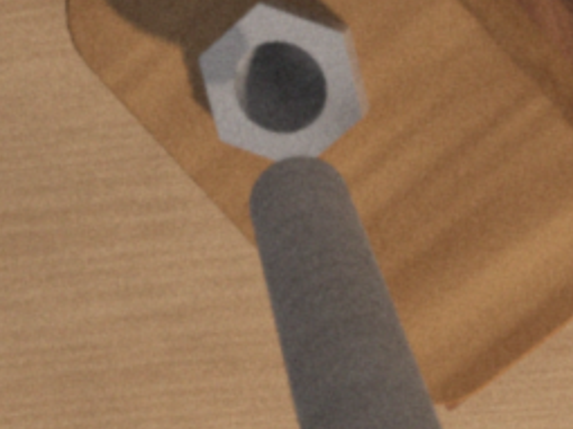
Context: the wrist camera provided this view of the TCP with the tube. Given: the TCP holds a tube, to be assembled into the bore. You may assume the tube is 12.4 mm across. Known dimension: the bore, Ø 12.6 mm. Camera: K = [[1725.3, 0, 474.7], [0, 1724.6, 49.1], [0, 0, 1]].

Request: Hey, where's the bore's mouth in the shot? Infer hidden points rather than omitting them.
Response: (280, 87)
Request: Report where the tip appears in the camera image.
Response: (299, 203)
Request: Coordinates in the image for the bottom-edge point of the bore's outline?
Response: (281, 133)
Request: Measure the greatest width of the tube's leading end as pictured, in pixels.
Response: 101
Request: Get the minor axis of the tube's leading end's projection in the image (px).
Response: 93
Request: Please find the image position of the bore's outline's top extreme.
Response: (278, 41)
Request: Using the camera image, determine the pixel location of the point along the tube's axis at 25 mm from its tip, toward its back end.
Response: (324, 283)
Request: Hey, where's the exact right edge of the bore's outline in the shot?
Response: (327, 90)
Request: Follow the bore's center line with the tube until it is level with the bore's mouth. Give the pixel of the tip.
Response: (330, 162)
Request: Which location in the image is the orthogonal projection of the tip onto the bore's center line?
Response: (245, 123)
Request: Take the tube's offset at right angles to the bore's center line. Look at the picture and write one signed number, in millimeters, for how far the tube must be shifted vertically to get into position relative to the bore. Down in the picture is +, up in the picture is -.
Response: -9.9 mm
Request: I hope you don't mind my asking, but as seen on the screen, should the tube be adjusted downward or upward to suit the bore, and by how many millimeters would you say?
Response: Upward, 9.9 mm
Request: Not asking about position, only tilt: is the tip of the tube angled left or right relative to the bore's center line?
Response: Left
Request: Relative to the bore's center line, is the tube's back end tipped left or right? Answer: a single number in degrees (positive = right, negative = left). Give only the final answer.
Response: 22
